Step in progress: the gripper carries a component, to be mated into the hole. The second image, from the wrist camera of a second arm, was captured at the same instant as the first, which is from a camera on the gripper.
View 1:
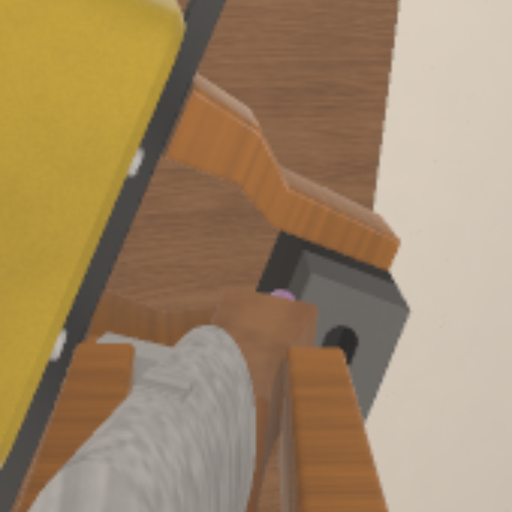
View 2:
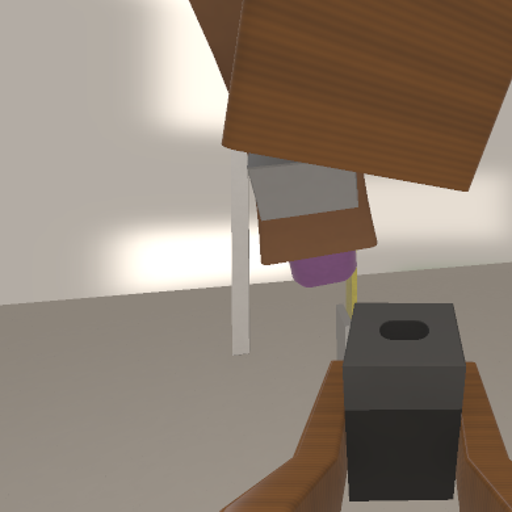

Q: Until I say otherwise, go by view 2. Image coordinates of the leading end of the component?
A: (325,274)
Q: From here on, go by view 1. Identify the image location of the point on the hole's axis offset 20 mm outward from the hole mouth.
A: (355,420)
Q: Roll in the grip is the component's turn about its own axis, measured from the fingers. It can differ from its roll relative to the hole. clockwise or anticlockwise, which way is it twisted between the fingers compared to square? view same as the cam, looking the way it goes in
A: clockwise
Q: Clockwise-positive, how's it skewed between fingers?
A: +5.4°
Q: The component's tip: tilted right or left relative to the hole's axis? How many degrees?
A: Right, 14.4°
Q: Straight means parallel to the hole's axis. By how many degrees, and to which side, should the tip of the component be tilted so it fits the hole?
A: 14.4° to the left
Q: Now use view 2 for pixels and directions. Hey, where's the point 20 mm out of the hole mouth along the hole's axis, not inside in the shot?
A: (406,245)
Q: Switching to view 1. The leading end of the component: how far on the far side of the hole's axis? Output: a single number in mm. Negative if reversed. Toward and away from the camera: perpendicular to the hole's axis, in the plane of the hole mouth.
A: -19
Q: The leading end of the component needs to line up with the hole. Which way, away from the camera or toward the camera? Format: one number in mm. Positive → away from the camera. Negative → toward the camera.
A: 19
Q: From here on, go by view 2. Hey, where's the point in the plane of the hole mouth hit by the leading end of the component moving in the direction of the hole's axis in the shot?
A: (333,401)
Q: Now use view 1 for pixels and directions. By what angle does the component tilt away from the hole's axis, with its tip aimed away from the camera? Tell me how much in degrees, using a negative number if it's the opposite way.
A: 9.8
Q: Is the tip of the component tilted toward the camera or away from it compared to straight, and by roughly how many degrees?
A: Away from the camera, 9.8°
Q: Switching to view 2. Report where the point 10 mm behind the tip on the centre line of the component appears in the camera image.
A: (318,222)
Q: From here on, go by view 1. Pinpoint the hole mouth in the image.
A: (335,355)
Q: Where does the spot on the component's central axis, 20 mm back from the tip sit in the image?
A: (246,375)
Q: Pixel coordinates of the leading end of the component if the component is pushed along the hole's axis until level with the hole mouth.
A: (269,256)
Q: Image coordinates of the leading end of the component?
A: (281,319)
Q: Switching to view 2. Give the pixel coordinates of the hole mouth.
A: (404,329)
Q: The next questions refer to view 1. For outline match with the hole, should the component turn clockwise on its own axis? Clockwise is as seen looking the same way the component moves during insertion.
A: Yes
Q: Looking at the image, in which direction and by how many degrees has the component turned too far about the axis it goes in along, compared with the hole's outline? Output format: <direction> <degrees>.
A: counterclockwise 14.8
